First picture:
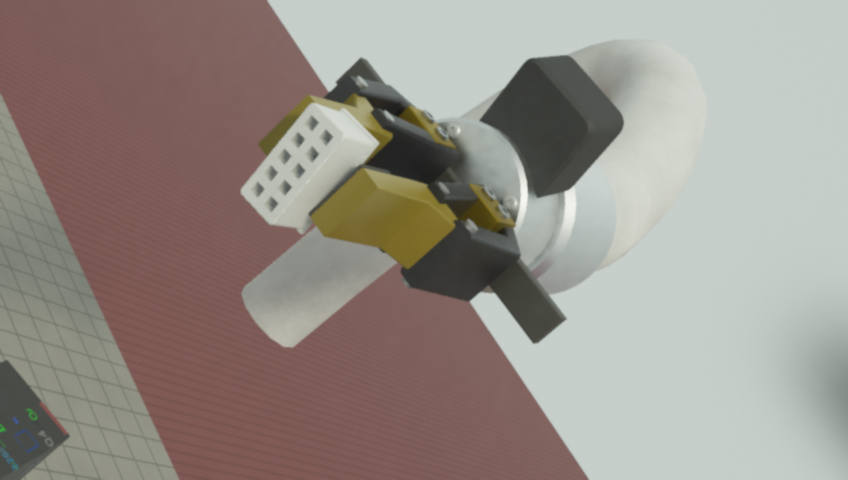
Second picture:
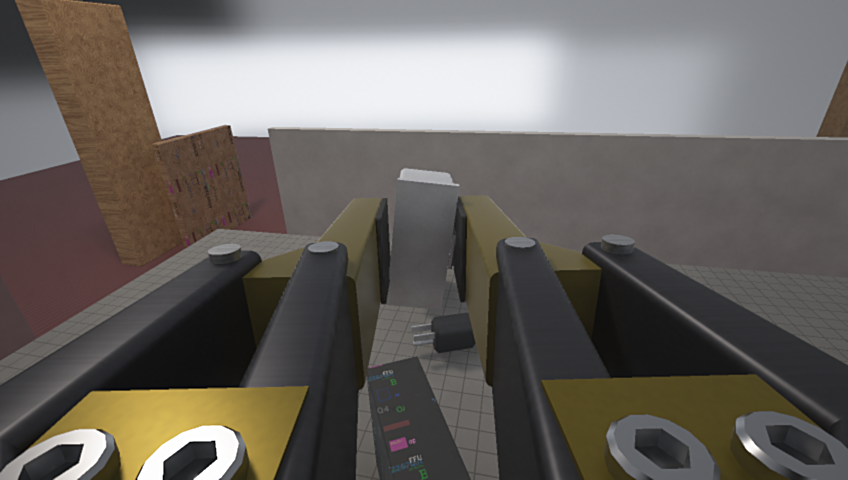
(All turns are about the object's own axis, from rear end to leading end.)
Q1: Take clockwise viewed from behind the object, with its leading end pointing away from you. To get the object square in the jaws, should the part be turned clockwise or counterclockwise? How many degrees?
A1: 8° counterclockwise
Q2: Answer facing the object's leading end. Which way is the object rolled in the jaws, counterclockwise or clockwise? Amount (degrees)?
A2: 8° counterclockwise
